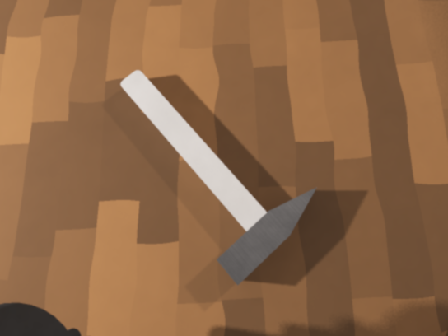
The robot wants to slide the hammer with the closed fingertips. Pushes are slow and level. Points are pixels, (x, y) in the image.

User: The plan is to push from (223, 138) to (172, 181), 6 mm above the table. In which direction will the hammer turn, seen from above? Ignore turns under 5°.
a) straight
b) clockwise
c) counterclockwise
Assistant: c
